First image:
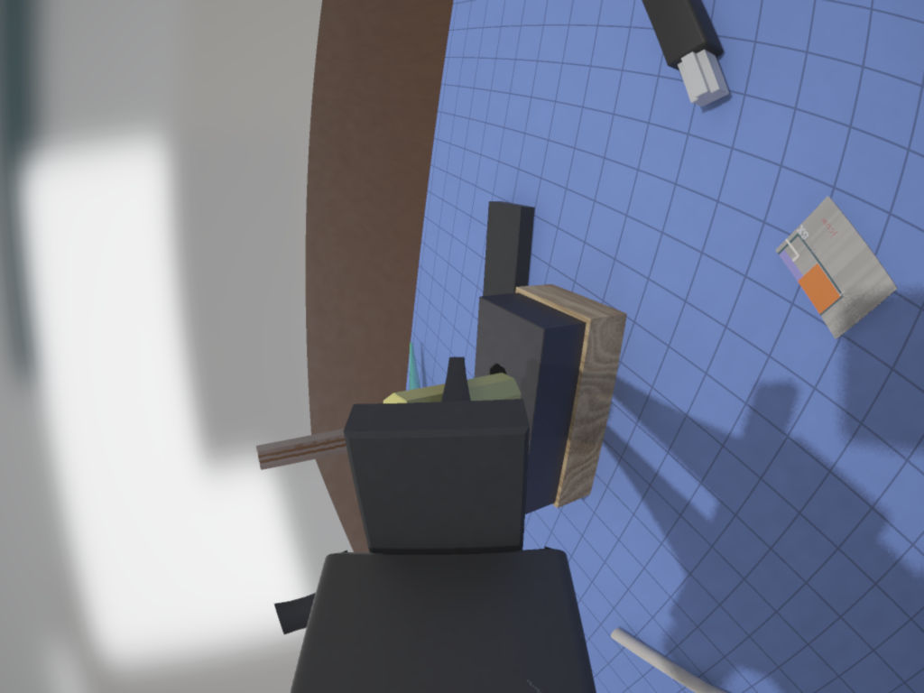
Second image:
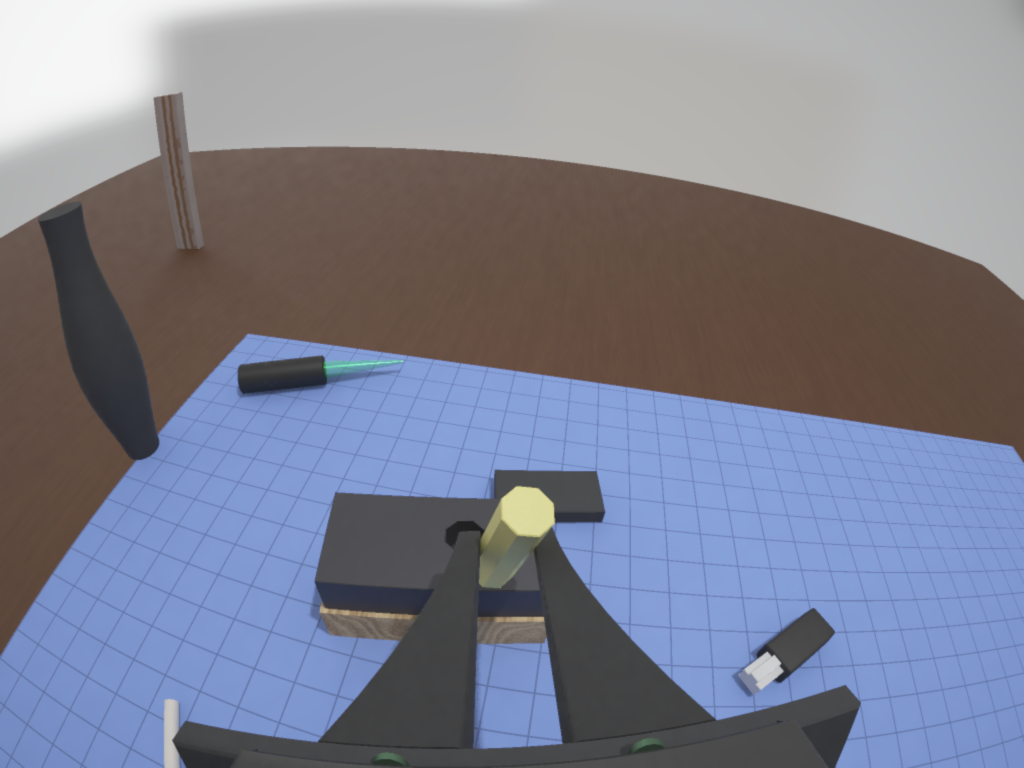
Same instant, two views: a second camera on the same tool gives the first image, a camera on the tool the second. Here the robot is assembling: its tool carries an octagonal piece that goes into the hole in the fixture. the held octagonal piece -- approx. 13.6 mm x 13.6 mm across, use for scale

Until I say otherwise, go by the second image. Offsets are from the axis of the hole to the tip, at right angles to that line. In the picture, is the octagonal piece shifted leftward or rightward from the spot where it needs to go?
It's shifted rightward.
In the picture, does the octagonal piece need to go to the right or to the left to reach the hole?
It needs to go to the left.
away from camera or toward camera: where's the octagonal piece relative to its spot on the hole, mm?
toward camera, 23.2 mm
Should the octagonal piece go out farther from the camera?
Yes
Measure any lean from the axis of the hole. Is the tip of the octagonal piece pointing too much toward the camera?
No
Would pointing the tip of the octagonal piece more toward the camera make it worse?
No
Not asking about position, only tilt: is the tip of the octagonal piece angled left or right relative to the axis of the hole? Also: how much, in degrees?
9° left
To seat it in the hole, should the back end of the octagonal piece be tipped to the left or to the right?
left
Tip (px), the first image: (504, 393)
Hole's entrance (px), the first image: (498, 382)
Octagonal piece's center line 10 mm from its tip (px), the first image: (485, 398)
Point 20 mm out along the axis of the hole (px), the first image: (455, 391)
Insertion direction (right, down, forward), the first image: [0.87, -0.14, 0.47]
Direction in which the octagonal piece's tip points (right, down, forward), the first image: [0.70, -0.08, 0.71]
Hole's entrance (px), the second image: (465, 535)
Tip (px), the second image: (491, 568)
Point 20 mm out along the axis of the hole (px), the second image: (465, 501)
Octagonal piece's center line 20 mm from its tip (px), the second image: (504, 547)
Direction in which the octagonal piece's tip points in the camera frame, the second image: [-0.22, 0.61, 0.76]
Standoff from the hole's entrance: 13.9 mm
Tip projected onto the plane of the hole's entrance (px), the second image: (489, 589)
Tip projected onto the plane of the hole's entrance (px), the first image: (536, 386)
